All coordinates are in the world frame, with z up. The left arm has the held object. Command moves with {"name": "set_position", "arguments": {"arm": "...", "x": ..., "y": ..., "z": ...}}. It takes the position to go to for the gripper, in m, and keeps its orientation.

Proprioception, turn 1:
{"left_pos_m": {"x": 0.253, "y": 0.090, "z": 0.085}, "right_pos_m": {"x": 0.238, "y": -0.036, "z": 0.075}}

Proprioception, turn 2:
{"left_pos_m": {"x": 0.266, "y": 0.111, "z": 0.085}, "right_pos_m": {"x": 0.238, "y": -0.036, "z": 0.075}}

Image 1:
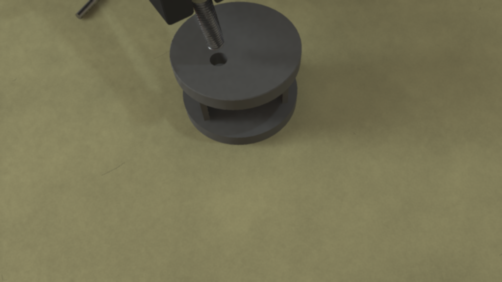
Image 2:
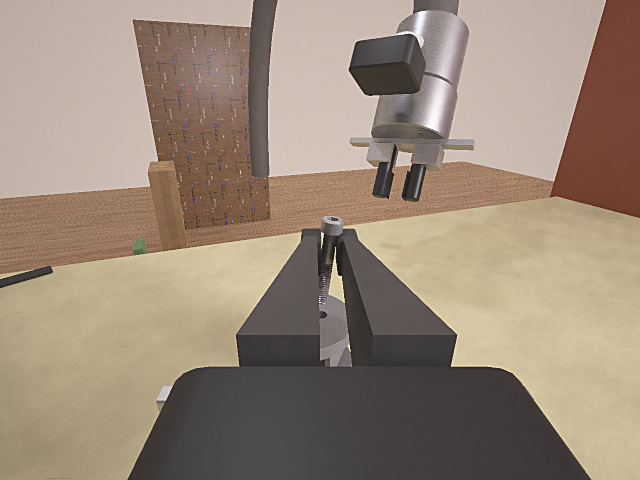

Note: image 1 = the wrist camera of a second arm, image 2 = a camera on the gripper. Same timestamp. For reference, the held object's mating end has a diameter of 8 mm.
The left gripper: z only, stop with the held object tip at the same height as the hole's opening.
{"name": "set_position", "arguments": {"arm": "left", "x": 0.266, "y": 0.111, "z": 0.075}}
